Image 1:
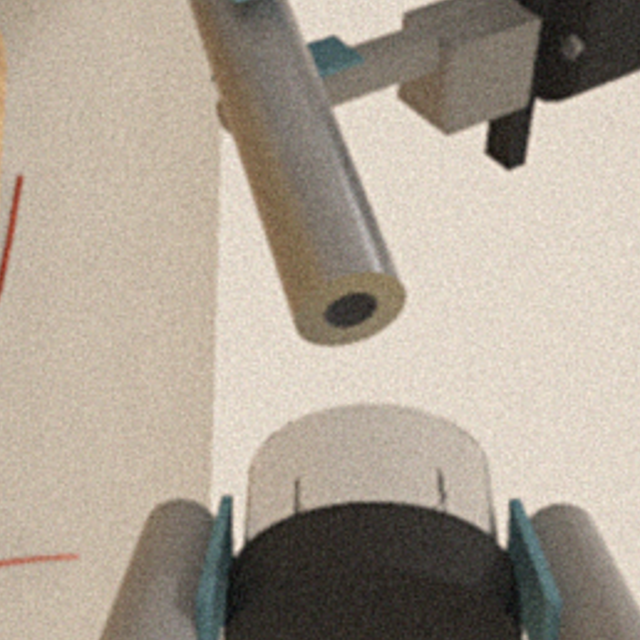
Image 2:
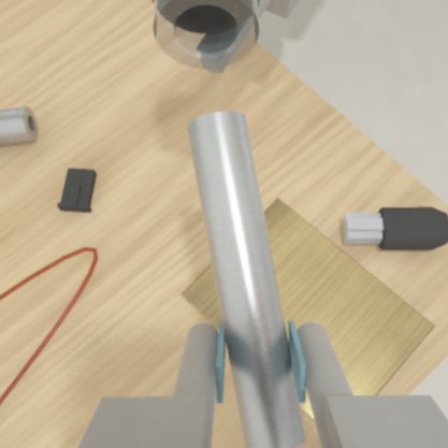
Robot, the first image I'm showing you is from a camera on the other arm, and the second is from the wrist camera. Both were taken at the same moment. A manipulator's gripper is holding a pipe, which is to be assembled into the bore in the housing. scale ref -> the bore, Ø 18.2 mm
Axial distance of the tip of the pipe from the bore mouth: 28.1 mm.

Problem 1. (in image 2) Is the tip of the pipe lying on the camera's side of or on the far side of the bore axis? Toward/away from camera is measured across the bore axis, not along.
Far side

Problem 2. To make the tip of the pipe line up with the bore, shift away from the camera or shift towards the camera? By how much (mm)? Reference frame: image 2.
2 mm towards

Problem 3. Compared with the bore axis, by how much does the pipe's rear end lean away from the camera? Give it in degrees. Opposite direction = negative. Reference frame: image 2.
+16.3

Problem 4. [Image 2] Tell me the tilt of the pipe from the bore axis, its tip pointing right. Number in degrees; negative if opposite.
-9.4

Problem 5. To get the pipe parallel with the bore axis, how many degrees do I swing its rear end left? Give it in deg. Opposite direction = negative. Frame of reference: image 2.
+9.4

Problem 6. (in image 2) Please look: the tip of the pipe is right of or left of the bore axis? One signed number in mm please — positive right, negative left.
+2

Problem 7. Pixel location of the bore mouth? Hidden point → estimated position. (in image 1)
(369,481)

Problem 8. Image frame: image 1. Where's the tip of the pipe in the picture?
(350,310)

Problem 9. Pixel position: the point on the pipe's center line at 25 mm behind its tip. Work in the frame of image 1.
(304,182)

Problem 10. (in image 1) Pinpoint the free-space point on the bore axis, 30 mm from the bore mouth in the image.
(366,313)

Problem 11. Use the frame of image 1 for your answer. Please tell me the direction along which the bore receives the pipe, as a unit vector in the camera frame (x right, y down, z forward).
[-0.01, 0.73, -0.69]

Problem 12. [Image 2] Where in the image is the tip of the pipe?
(216,122)

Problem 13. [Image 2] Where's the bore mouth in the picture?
(206,33)

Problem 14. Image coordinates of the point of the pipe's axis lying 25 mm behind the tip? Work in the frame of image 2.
(233,213)

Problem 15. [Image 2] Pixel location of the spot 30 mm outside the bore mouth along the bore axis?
(207,123)

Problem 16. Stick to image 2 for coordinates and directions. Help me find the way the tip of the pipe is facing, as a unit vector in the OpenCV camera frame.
[-0.18, -0.98, 0.05]

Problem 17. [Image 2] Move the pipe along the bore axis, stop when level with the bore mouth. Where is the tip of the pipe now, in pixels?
(214,39)

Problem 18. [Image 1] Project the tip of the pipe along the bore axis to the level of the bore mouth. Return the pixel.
(351,469)
